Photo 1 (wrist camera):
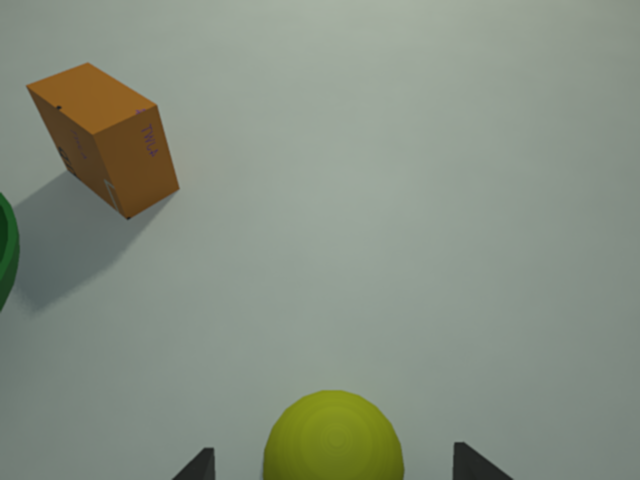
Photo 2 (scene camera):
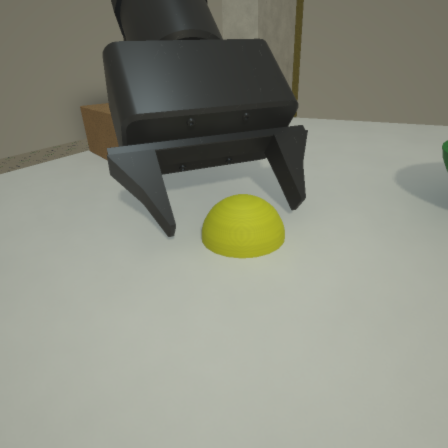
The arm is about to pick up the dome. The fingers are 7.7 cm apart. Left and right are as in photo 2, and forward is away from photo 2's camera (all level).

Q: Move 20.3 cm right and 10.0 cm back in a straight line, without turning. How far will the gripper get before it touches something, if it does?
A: About 2.5 cm
